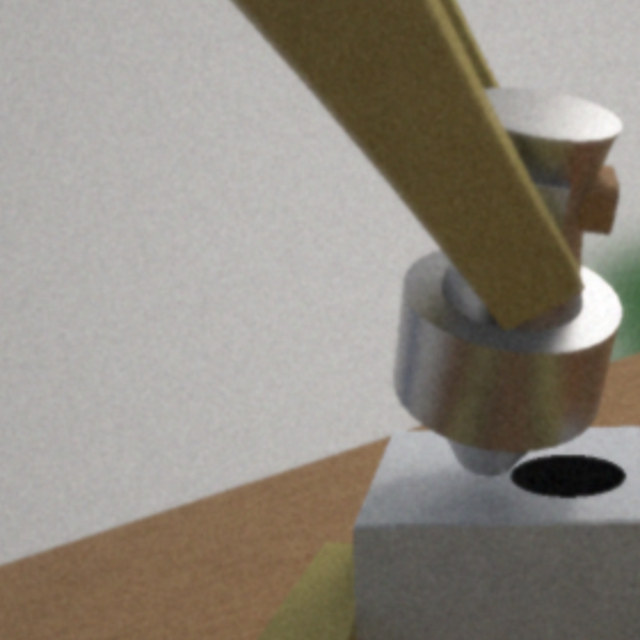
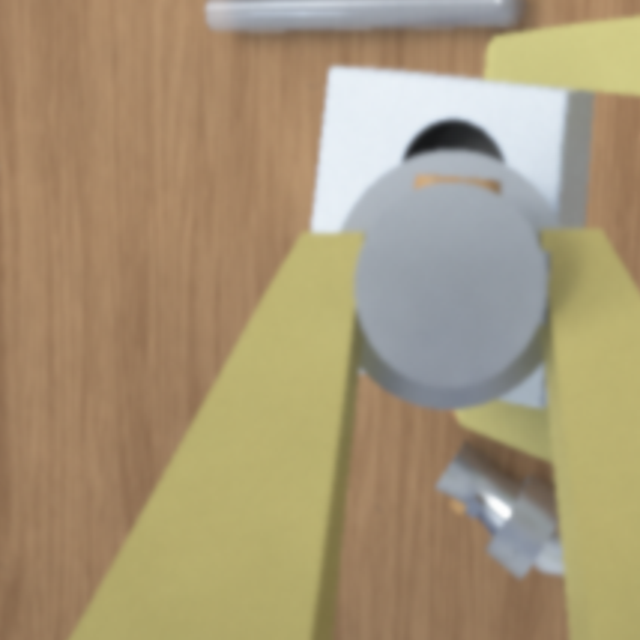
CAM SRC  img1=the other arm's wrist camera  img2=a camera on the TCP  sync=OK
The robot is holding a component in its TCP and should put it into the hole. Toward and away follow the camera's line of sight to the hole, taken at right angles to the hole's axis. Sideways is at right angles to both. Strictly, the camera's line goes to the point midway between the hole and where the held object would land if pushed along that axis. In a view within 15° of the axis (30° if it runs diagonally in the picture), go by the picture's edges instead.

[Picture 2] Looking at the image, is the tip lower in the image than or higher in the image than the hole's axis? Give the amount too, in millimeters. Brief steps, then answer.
Tip at (451, 270), hole at (452, 178)
Gap along the axis ≈ 3.6 mm
Pushed straight in, it lands at (460, 266)
Its miss has a component of 86.5 px toward the bottom of the picture
Scale that way ≈ 8.1 px/mm
Offset = 86.5 / 8.1 = 10.7 mm
So: Lower, 10.7 mm

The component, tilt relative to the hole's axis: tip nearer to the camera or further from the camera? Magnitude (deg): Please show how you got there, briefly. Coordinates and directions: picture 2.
If it were straight, the component would be seen about 22° from end-on
It's seen about 1° from end-on
Its tail end leans 22 - 1 = 21° nearer to the camera, so its tip points further from the camera
So: Further, 21°

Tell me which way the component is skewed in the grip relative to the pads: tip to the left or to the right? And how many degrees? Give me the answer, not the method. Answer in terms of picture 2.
0°
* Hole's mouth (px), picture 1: (568, 474)
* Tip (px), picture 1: (485, 455)
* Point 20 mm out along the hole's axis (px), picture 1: (566, 325)
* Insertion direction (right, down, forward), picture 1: [0.01, 0.99, 0.11]
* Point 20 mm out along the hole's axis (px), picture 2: (393, 191)
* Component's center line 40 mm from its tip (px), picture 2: (450, 279)
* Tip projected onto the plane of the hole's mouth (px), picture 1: (486, 482)
